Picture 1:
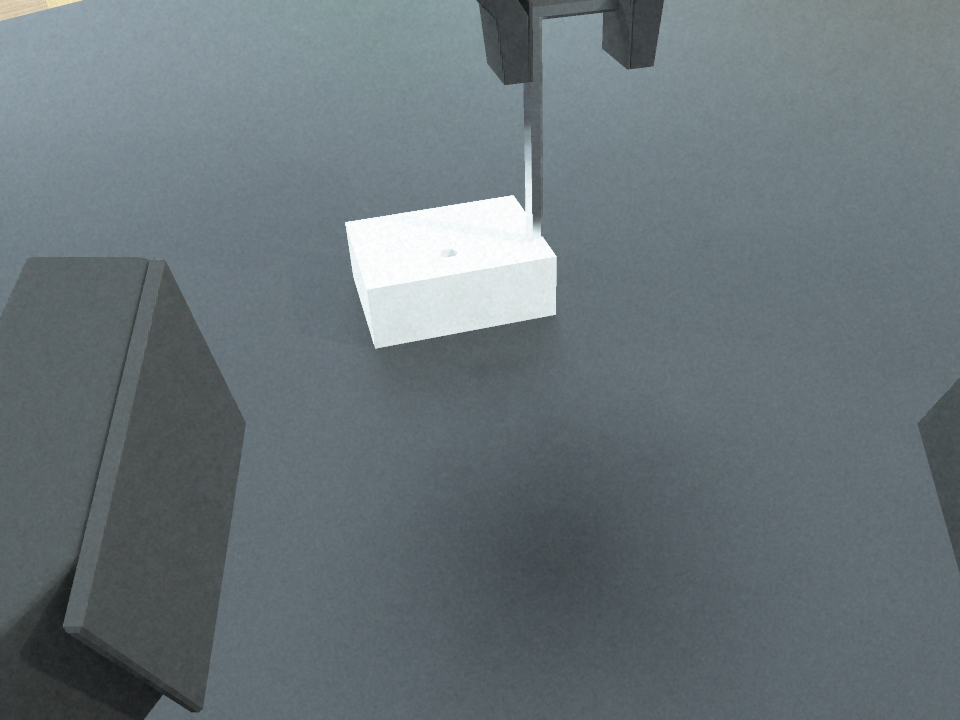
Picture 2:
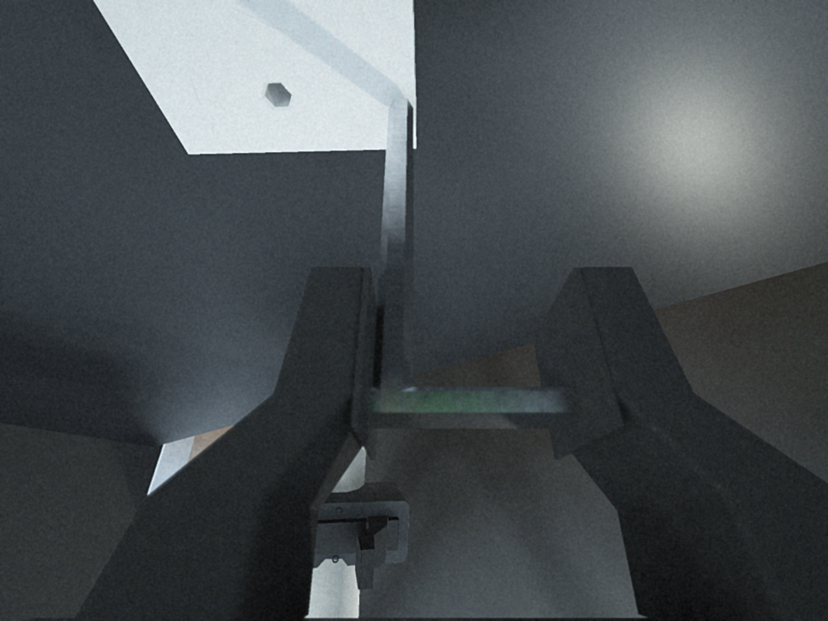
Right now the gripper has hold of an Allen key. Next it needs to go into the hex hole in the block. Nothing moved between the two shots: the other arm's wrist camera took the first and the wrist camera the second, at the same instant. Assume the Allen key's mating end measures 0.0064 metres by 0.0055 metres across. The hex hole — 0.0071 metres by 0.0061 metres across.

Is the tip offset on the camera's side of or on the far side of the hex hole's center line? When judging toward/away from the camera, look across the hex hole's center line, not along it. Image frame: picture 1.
far side
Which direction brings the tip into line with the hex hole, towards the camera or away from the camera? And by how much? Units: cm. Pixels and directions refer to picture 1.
towards, 0.5 cm
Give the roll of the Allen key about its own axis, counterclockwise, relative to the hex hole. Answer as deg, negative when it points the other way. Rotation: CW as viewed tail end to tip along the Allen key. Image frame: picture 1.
-2
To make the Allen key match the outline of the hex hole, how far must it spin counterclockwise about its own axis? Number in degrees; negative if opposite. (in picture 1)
+2
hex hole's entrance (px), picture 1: (448, 251)
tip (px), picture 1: (534, 235)
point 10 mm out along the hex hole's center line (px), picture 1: (446, 226)
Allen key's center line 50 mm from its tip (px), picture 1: (533, 98)
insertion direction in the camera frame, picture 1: [0.05, 0.81, 0.58]
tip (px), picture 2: (401, 107)
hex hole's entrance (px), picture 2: (277, 96)
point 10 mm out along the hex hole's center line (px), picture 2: (269, 120)
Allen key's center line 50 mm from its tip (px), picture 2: (396, 262)
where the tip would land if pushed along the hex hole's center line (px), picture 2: (401, 102)
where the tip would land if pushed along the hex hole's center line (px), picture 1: (534, 240)
